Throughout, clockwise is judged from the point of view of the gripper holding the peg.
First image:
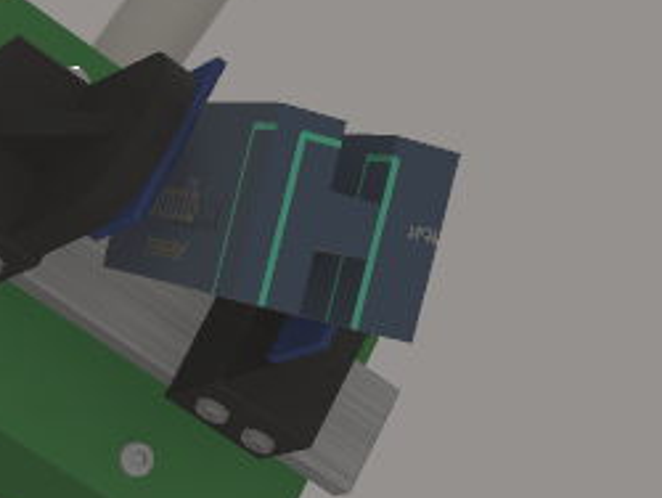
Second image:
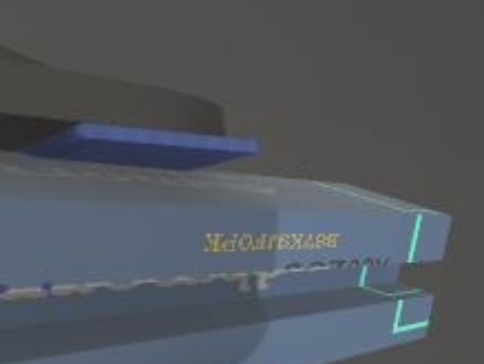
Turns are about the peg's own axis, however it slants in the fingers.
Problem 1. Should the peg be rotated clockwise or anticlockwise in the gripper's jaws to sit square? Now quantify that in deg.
anticlockwise, 19°

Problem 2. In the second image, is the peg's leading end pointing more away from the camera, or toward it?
away
